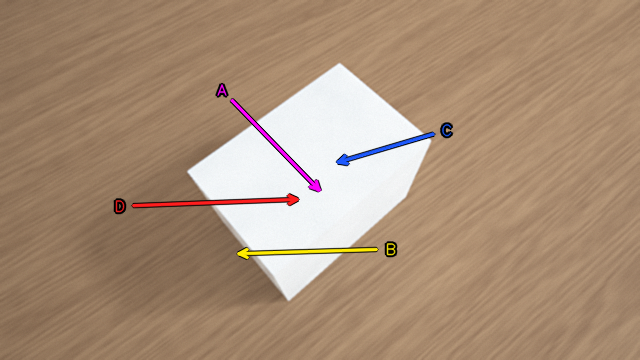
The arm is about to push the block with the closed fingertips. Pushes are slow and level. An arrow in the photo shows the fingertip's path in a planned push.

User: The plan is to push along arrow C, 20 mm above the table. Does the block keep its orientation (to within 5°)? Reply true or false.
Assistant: false
